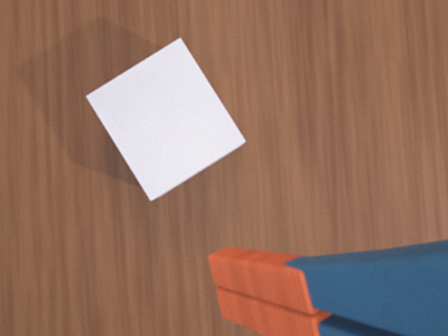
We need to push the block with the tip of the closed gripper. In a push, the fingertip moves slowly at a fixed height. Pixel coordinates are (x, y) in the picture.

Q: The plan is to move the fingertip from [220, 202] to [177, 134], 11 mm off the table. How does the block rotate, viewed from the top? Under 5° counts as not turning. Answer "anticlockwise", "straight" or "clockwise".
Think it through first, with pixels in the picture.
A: In the picture, it goes mostly up.
The center of mass is at [170, 123].
The push's line passes through the center of mass.
Pushing up, through the center of mass, slides it with almost no turn.
Answer: straight
